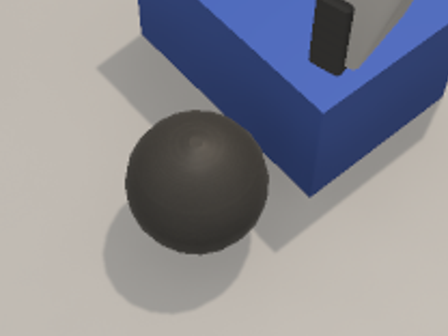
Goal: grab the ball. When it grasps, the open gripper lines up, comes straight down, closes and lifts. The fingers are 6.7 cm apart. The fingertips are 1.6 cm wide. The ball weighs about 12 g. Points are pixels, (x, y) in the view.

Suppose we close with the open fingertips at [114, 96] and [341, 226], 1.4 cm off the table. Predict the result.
It's held firmly, and lifts cleanly.
